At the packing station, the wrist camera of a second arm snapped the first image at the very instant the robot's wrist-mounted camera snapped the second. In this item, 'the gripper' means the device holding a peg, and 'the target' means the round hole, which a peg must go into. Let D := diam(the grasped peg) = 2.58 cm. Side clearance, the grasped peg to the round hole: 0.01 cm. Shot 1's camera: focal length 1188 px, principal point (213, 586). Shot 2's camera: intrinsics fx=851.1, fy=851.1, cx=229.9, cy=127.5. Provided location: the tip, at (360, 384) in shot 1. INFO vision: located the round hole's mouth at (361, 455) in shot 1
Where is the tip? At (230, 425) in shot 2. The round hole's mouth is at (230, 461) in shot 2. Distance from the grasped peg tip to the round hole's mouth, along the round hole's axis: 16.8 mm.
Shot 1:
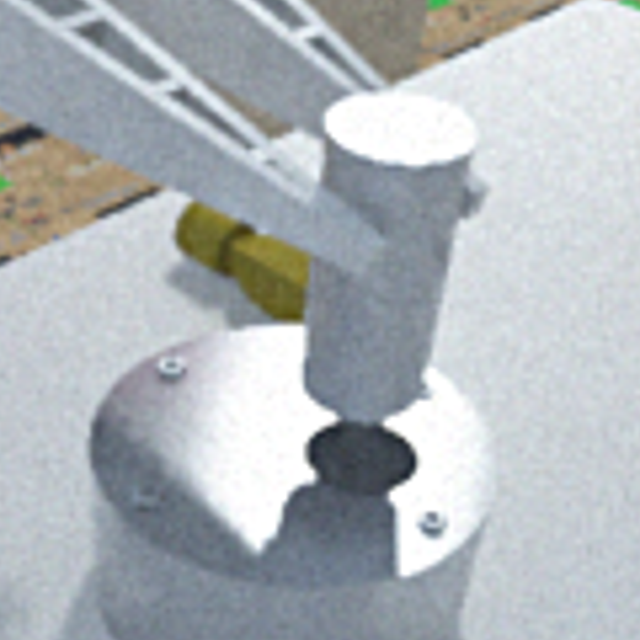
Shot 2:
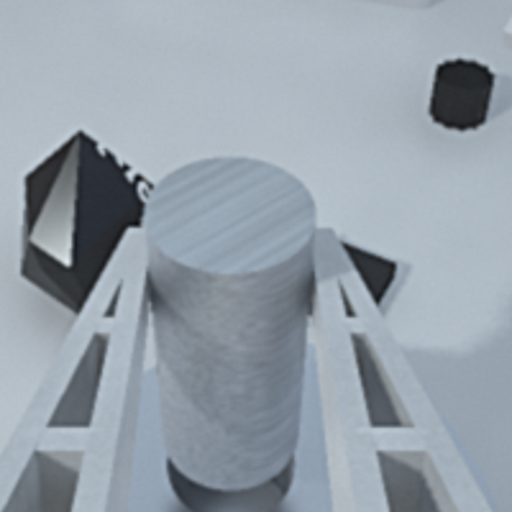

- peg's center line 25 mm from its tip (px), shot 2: (230, 338)
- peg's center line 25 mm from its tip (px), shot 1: (377, 276)
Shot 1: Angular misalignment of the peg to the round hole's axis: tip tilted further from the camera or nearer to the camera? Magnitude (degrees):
0°
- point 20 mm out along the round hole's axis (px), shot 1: (374, 378)
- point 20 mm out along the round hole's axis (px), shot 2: (231, 400)
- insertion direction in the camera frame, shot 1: [-0.04, 0.70, 0.72]
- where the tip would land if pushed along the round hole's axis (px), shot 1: (350, 447)
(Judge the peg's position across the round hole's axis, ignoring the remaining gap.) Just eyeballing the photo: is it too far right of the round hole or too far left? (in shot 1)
It's too far left.
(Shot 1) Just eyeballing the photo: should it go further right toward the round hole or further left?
It should go further right.
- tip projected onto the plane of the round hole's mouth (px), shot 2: (230, 475)
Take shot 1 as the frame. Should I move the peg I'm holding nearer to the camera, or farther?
I should move it nearer.
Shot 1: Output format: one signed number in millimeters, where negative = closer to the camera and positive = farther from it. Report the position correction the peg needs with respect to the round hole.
-2
